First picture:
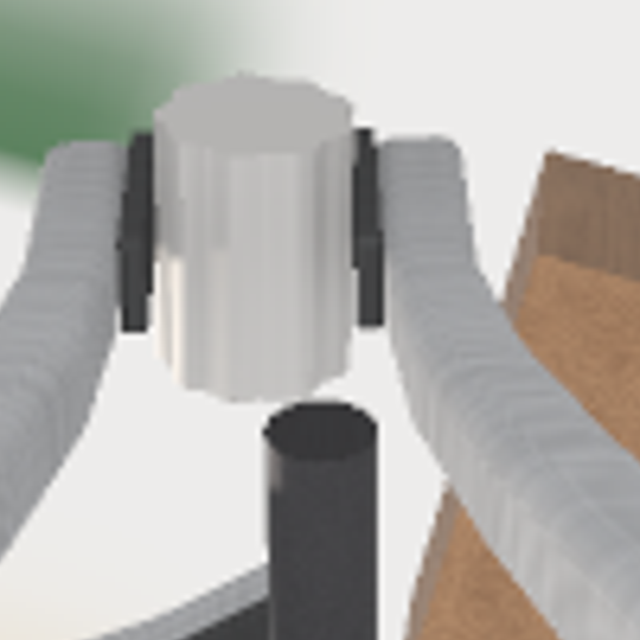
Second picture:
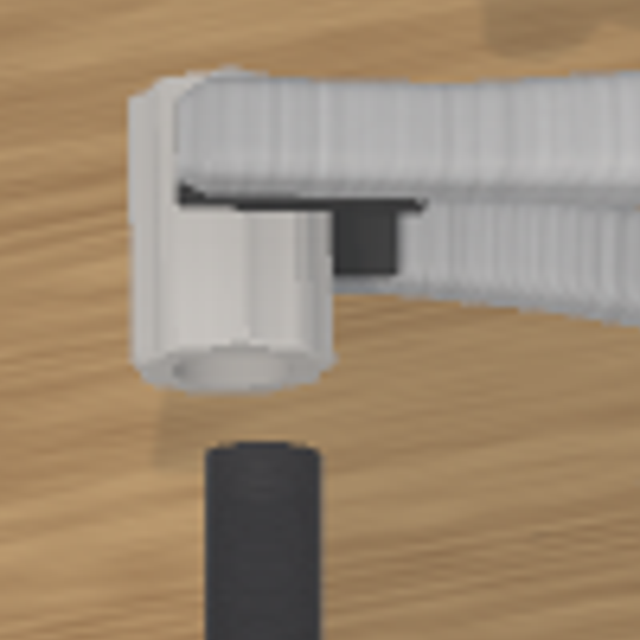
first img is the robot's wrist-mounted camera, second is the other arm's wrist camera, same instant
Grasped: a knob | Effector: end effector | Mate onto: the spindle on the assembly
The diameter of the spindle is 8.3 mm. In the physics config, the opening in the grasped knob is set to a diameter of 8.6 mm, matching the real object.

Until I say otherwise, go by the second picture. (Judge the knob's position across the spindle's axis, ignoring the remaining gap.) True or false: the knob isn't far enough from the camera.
True
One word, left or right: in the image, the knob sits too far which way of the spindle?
left
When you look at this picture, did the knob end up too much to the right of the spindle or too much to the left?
left
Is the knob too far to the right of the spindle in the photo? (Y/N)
N
